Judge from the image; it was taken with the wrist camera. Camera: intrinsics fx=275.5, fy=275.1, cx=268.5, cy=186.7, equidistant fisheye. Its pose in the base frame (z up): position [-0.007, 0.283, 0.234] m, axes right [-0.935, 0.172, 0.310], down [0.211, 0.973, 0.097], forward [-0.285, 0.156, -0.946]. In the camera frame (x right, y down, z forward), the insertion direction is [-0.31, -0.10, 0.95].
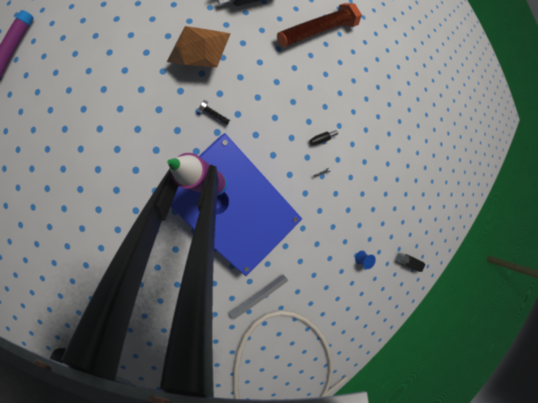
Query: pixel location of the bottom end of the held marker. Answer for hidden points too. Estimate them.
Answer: [216, 184]

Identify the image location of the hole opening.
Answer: [216, 201]

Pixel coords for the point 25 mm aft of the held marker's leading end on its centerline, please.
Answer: [208, 180]

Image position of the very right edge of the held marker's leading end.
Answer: [226, 183]

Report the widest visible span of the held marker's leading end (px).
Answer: 21

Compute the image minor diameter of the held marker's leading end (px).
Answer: 20

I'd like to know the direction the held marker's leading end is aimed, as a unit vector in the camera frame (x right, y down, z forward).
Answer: [0.00, 0.08, 1.00]

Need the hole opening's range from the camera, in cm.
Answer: 21.4 cm

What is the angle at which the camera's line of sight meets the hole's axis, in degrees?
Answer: 11

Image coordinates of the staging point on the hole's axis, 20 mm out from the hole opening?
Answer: [220, 206]

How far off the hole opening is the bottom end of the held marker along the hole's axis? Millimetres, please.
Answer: Unclear when looking along the axis: probably 0 to 10 mm. A side view would help.

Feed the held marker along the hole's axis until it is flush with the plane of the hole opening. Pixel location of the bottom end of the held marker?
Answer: [215, 183]

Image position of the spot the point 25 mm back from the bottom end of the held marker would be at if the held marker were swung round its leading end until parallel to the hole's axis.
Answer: [220, 187]

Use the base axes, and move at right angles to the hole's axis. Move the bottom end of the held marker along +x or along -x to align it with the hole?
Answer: +x

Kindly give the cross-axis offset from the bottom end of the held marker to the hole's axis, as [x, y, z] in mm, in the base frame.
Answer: [2.2, 14.0, 0.0]

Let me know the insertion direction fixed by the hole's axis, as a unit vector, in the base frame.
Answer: [0.00, 0.00, -1.00]

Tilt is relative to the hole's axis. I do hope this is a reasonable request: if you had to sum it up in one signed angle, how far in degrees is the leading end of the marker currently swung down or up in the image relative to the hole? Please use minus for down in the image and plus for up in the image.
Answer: -10°

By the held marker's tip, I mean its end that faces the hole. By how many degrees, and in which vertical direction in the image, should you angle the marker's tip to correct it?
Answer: 10° up

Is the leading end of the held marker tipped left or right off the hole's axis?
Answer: right

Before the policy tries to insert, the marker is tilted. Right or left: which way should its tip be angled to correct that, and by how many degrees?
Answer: Left, 18 degrees

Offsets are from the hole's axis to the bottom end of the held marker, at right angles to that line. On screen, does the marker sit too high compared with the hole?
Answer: Yes

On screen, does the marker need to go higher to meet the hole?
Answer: No

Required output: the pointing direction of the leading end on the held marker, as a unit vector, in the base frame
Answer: [-0.27, 0.23, -0.93]
